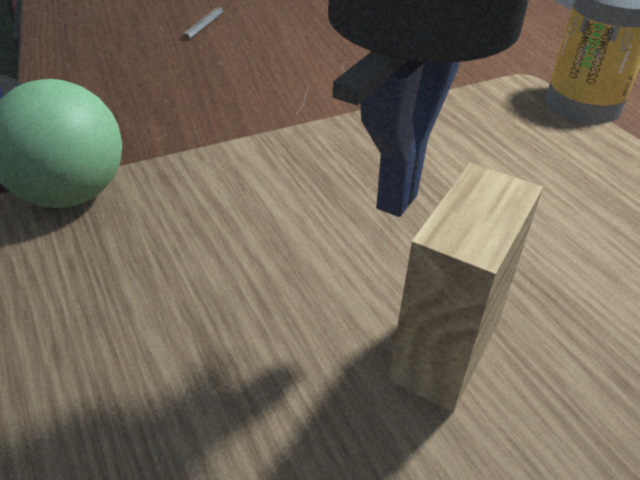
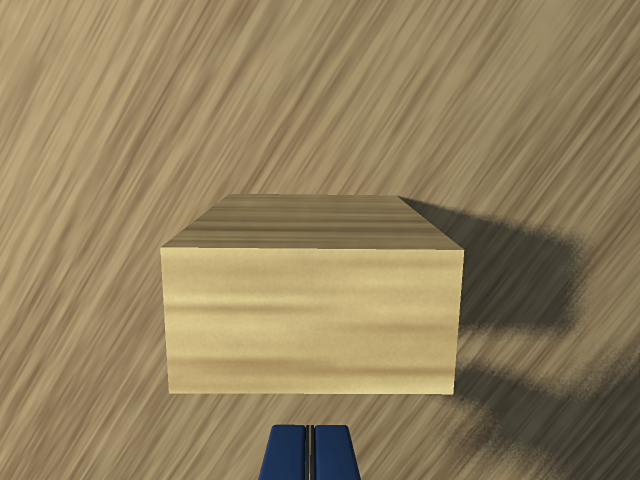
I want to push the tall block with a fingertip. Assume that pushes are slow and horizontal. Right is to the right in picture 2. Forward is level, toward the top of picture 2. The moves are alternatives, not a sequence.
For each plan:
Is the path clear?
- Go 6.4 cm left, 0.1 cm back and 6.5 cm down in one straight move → Yes
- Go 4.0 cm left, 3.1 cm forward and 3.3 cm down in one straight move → No
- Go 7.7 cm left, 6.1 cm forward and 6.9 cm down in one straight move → No
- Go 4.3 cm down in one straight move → Yes
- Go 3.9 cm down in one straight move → Yes
